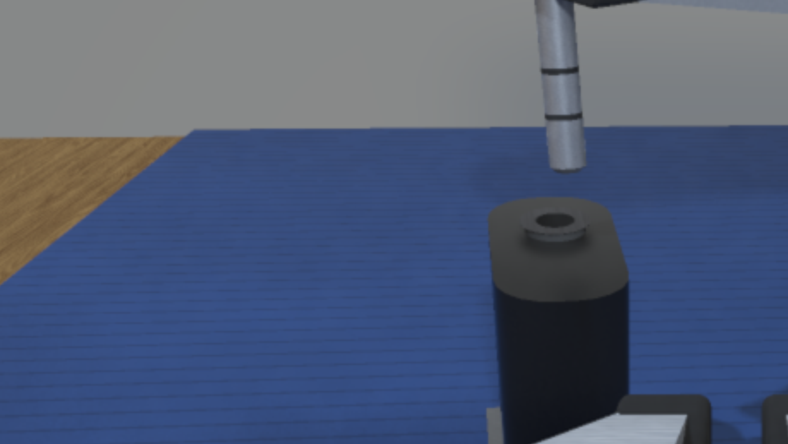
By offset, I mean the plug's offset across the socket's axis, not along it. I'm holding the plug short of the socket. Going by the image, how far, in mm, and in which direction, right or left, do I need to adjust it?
2.7 mm, left
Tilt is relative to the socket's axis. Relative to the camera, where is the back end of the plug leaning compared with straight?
Away from the camera
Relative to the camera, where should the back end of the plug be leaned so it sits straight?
Toward the camera
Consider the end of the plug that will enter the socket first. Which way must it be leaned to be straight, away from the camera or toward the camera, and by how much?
Away from the camera, 8.2°
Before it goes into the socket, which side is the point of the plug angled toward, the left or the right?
It's angled toward the right.
